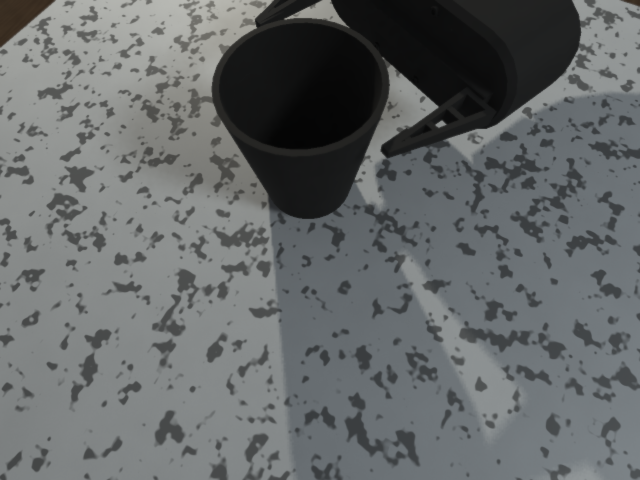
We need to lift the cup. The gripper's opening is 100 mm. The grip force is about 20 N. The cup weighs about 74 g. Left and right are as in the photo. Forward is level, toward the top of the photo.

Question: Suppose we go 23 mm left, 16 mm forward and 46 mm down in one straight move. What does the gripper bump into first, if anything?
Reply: The cup
